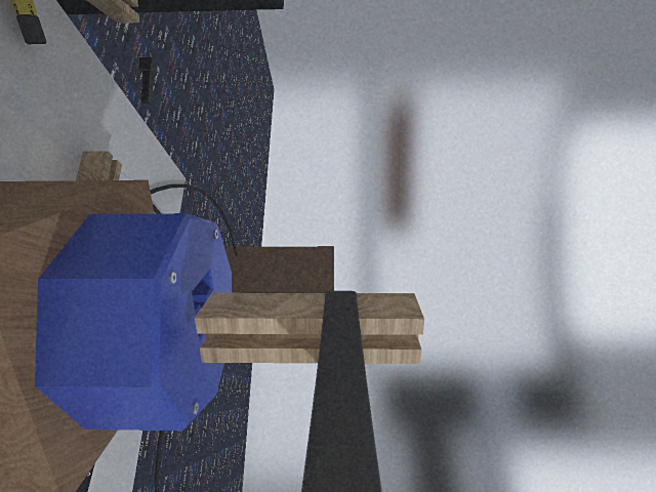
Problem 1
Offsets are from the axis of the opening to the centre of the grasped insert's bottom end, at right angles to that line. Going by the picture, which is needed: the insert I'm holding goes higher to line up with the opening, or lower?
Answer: higher
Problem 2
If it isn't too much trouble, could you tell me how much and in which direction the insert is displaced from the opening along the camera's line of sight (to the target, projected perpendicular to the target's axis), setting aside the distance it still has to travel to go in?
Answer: 17.9 mm toward the camera
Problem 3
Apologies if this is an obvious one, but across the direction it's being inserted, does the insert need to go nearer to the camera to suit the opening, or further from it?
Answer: further
